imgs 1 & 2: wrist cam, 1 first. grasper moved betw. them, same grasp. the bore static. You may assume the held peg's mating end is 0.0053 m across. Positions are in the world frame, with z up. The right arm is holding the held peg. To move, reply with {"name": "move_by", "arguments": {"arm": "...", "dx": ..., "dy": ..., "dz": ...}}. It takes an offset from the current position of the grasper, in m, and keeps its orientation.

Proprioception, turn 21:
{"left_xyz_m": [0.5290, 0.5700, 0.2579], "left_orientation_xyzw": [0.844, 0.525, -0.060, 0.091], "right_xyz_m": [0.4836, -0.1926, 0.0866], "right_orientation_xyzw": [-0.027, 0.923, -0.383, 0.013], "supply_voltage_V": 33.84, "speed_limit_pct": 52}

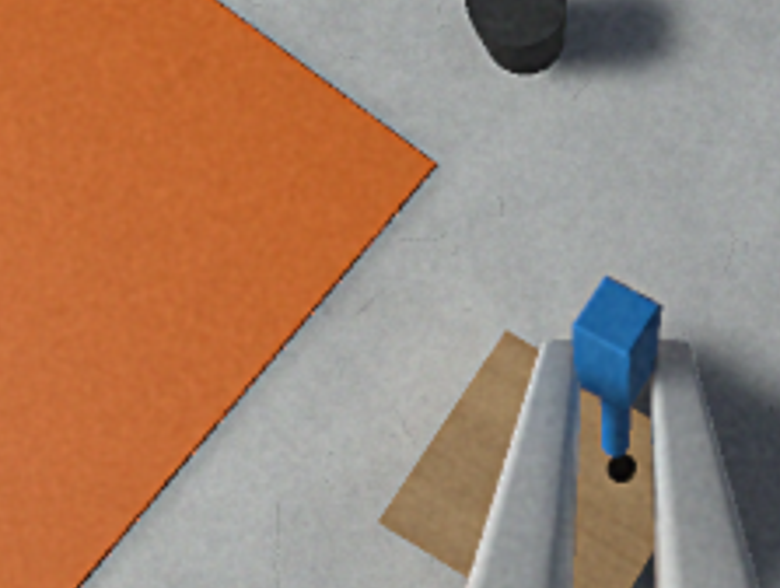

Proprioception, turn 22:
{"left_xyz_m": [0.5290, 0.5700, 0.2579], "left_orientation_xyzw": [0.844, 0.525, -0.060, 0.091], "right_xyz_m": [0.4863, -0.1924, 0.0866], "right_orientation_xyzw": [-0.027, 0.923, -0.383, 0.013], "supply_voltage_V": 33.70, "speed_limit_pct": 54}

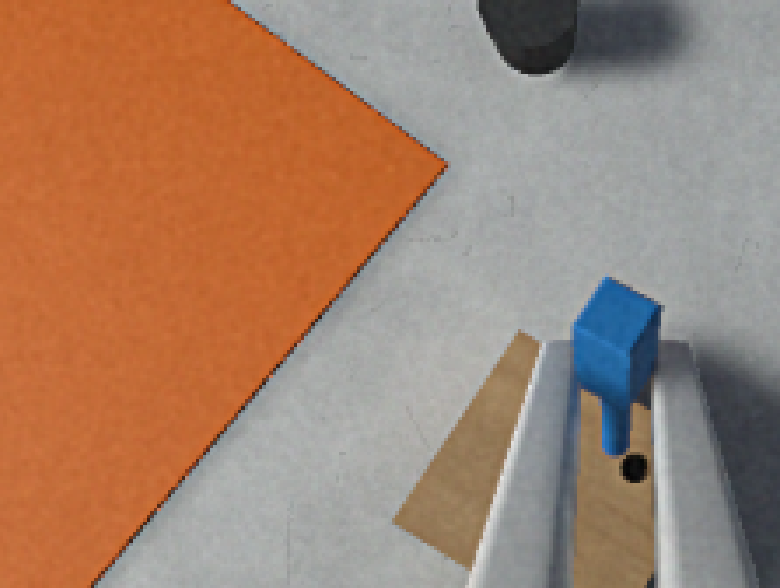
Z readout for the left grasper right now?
0.2579

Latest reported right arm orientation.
[-0.027, 0.923, -0.383, 0.013]

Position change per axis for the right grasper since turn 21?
[0.0027, 0.0002, 0.0000]
